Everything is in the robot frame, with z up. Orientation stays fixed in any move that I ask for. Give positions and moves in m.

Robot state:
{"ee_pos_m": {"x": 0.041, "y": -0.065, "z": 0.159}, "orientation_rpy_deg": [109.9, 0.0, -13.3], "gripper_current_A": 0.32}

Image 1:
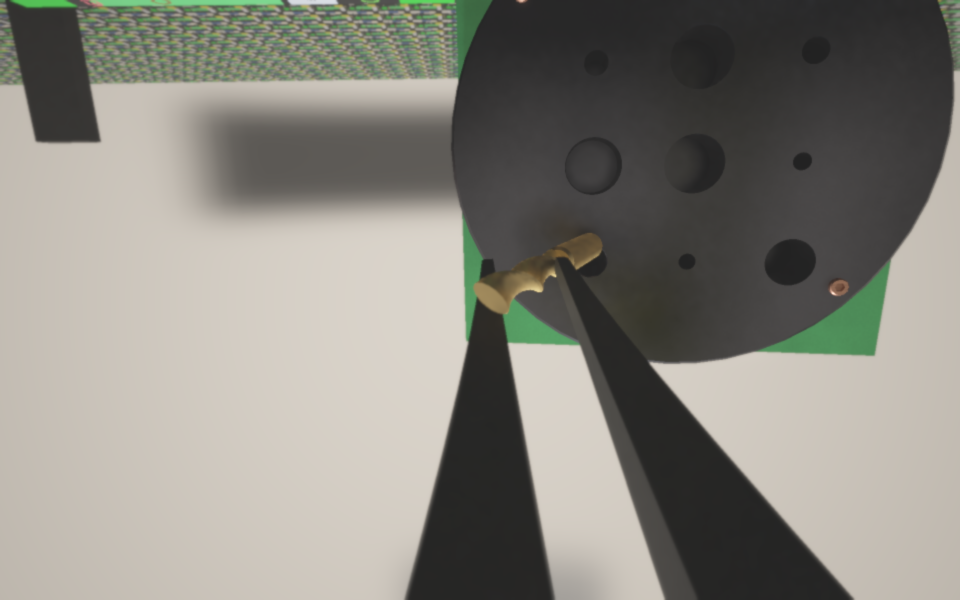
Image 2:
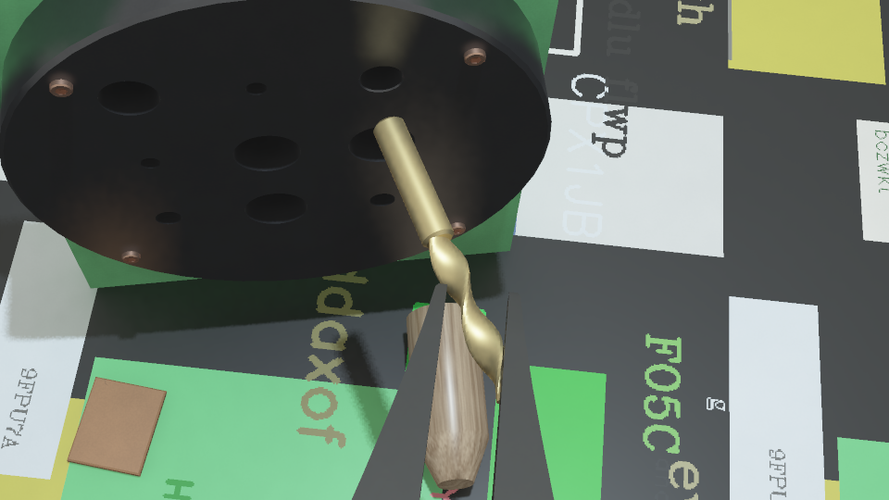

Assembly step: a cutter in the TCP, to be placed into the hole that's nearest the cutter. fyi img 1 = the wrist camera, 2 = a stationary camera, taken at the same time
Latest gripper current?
0.32 A
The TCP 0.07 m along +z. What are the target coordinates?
{"x": 0.041, "y": -0.065, "z": 0.229}
